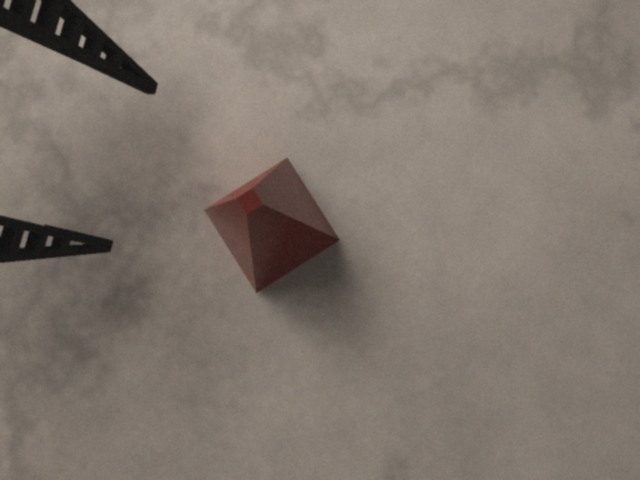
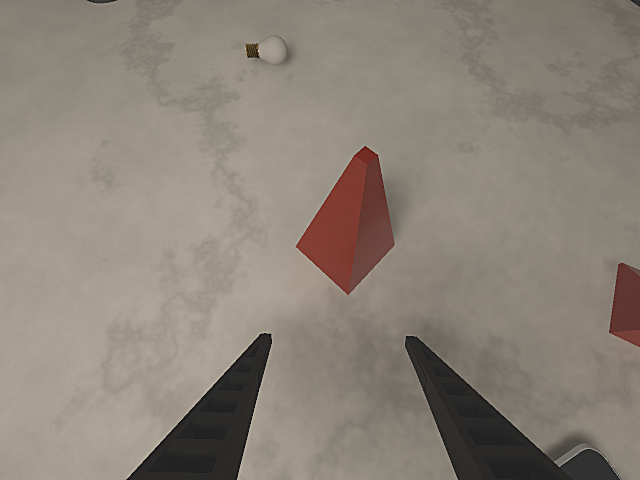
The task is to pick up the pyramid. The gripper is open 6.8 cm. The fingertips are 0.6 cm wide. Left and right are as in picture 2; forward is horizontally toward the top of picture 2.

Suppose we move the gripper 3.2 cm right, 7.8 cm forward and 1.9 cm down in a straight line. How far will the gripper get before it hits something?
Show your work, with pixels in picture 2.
Path of the gripper's tip: [338, 339] to [380, 220]
Height above the table: 3.2 cm to 1.3 cm
After 6.0 cm, a finger hits the pyramid at [315, 245].
Answer: About 6.0 cm
